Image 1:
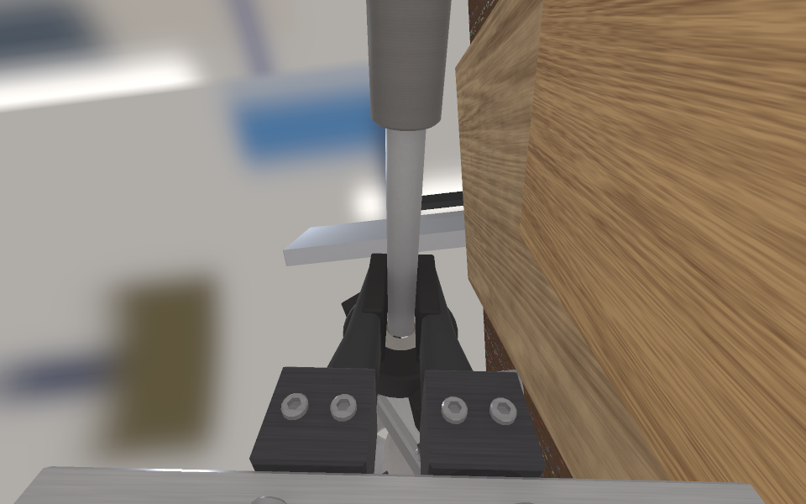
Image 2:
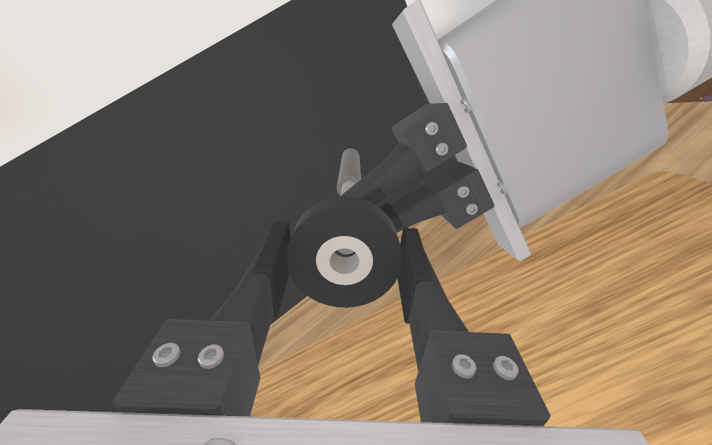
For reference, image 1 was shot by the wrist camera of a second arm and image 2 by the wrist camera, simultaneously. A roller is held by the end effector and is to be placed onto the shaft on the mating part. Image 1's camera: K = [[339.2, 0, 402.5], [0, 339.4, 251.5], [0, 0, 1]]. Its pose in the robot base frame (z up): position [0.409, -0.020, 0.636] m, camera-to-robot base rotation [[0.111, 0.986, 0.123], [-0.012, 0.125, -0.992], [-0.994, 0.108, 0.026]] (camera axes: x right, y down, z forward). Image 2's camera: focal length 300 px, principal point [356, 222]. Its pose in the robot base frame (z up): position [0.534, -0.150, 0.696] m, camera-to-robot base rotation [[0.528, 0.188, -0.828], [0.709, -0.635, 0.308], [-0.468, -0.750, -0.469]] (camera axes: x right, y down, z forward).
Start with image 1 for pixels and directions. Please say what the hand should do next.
Move the roller 0.5 mm toward the viewer. Then slide it straight on.
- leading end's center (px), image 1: [400, 326]
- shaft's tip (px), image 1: [400, 326]
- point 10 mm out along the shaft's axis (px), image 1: [400, 344]
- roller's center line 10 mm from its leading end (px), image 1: [400, 344]
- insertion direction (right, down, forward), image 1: [0.02, -0.77, -0.64]
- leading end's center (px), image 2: [345, 245]
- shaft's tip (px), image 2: [346, 244]
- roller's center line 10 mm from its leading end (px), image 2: [344, 260]
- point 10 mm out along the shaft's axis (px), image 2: [346, 258]
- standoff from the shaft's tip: 0.6 mm
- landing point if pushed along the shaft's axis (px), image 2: [345, 244]
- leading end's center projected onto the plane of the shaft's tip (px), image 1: [400, 324]
